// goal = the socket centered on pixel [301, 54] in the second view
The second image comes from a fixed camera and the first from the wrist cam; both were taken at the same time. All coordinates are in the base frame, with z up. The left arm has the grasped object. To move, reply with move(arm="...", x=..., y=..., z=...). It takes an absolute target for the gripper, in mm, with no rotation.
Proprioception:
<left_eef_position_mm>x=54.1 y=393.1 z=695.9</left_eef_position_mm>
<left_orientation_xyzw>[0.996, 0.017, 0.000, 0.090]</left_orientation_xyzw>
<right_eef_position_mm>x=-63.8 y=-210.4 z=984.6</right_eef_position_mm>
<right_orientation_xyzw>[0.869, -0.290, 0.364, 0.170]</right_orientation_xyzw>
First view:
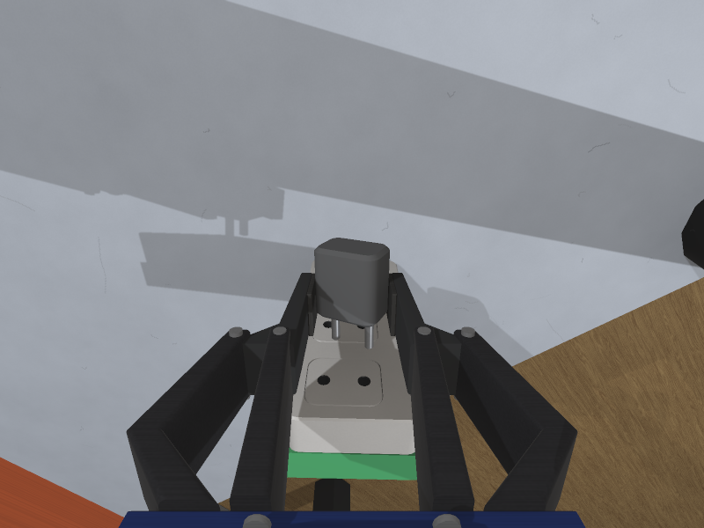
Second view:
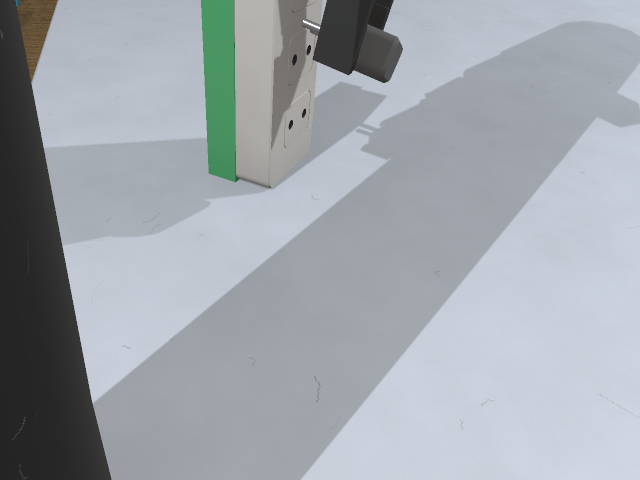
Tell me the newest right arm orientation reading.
[0.869, -0.290, 0.364, 0.170]
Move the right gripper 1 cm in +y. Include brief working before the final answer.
Now at x=-63.8 y=-210.4 z=984.6
Move by x=0.0 y=10.0 z=0.0
x: -63.8 + 0.0 = -63.8
y: -210.4 + 10.0 = -200.4
z: 984.6 + 0.0 = 984.6
=> move(arm="right", x=-63.8, y=-200.4, z=984.6)
